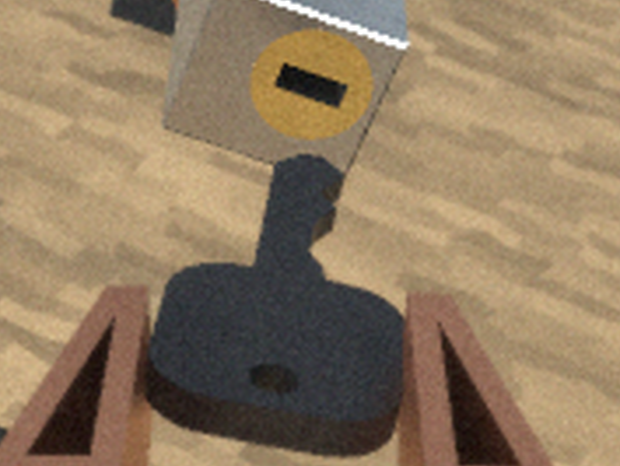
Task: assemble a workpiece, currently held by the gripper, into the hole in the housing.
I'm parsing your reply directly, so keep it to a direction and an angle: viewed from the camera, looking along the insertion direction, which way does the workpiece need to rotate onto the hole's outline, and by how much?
clockwise 12°
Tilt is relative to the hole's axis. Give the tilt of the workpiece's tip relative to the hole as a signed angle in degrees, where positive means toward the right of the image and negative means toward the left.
+4°
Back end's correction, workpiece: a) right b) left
a
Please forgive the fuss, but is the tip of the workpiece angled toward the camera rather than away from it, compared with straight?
No
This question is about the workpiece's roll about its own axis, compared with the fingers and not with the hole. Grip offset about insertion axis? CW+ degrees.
+8°
